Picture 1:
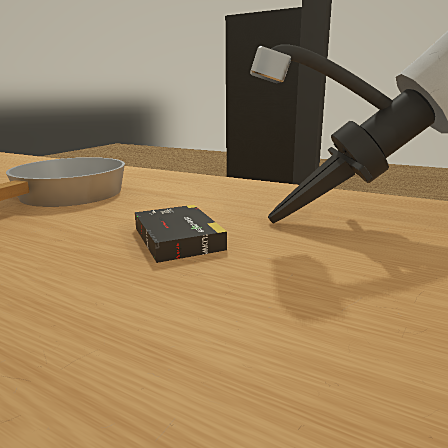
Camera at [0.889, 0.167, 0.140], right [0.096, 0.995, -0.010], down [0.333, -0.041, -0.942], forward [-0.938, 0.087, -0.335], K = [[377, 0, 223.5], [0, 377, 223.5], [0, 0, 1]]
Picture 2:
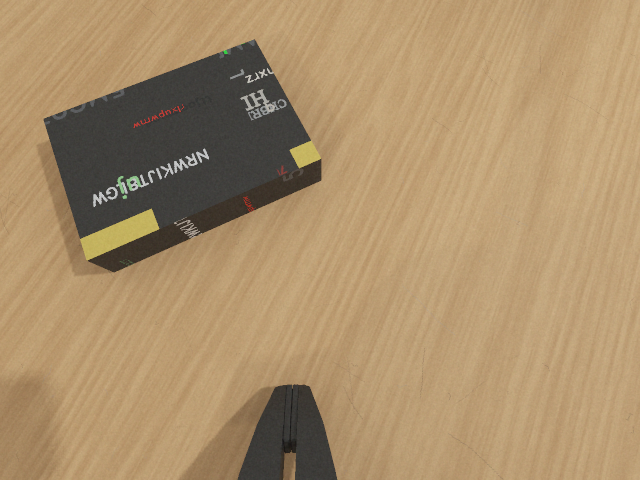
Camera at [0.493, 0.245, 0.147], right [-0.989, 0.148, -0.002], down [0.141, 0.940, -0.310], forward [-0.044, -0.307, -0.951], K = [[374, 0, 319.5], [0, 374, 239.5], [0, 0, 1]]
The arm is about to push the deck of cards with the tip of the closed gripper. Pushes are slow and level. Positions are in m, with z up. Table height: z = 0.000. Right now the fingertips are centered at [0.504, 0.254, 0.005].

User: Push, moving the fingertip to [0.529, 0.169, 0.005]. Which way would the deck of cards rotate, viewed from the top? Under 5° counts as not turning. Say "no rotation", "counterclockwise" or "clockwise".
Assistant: no rotation

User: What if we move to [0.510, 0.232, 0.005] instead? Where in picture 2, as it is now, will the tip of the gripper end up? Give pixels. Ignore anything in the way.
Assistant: [269, 331]

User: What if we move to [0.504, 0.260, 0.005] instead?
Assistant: [295, 411]

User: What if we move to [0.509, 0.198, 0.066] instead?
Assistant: [226, 167]
